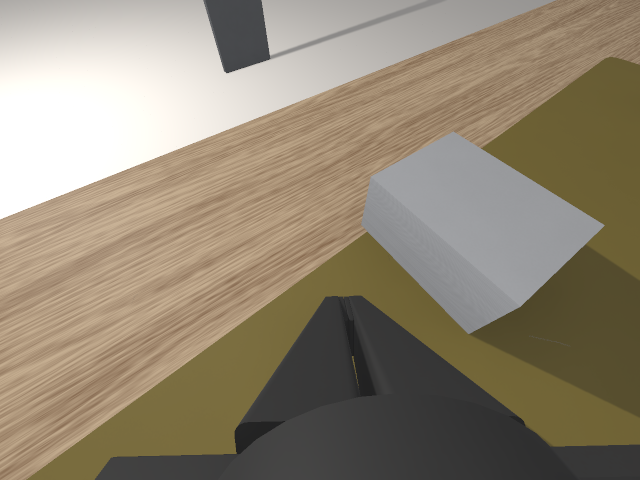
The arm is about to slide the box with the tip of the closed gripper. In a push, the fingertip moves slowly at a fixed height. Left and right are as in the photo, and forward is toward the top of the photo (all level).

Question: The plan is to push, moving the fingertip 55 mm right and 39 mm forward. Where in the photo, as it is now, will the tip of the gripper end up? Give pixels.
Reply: (443, 238)

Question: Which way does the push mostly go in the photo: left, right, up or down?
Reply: right

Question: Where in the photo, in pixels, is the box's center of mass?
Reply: (460, 225)

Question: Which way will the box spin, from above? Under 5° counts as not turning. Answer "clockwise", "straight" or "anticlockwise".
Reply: straight

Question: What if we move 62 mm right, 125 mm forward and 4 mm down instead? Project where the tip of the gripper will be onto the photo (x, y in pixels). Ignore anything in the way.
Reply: (421, 140)

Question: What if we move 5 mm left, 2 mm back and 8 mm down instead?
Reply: (332, 321)

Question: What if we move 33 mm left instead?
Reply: (270, 312)

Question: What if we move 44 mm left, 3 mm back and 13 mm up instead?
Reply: (236, 308)
